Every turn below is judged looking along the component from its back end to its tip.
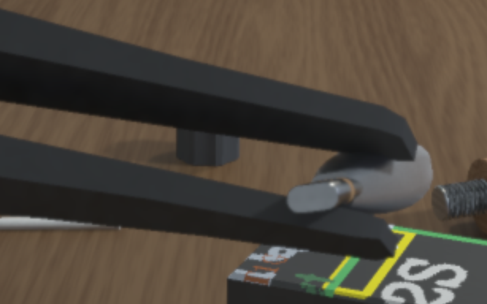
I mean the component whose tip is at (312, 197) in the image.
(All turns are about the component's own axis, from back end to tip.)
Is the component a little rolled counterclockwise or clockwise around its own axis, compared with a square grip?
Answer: Clockwise
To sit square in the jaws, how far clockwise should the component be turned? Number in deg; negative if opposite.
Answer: -17
